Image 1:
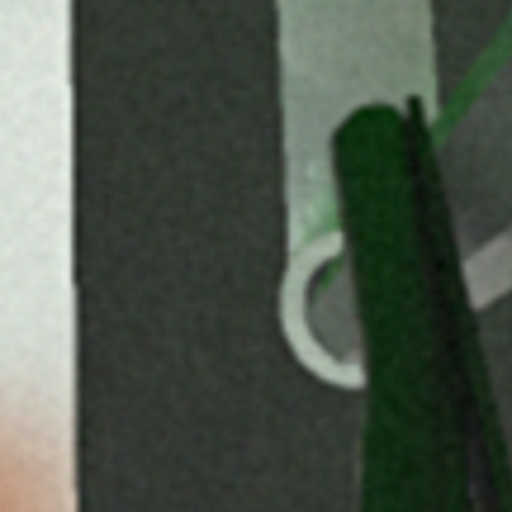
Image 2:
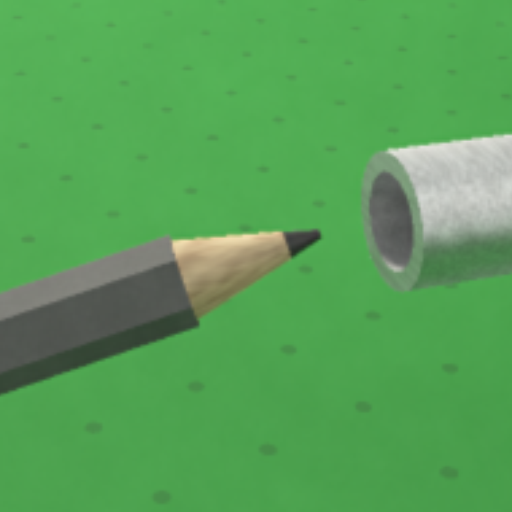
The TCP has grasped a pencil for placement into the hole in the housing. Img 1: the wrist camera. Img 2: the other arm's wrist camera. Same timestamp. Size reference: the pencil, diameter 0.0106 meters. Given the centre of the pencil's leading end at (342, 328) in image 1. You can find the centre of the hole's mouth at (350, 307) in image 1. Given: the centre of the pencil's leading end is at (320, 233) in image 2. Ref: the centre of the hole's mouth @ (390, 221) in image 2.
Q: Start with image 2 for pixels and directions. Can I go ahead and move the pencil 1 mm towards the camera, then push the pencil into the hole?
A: Not yet. That move goes the wrong way. Swing the pencil's rear end 11° up in the image and 18° towards the camera, pivoting on its leading end. Shift the pencil 1 mm away from the camera. Then slide it straight in.
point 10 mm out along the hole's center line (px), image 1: (347, 330)
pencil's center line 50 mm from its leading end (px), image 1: (404, 269)
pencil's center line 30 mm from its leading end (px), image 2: (63, 322)
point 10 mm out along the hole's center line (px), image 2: (309, 233)
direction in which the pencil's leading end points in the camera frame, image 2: [0.95, -0.32, 0.03]
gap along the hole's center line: 9 mm
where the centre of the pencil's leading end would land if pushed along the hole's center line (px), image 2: (393, 223)
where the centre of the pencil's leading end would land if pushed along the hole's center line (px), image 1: (345, 308)

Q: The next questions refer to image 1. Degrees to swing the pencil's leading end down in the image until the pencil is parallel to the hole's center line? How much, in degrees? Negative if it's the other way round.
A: -18

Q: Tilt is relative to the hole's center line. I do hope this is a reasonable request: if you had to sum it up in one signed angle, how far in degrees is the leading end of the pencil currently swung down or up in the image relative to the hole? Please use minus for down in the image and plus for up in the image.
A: -18°

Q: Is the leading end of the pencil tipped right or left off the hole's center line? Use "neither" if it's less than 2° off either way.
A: left

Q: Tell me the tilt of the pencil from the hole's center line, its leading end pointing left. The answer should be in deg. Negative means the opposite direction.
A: 9
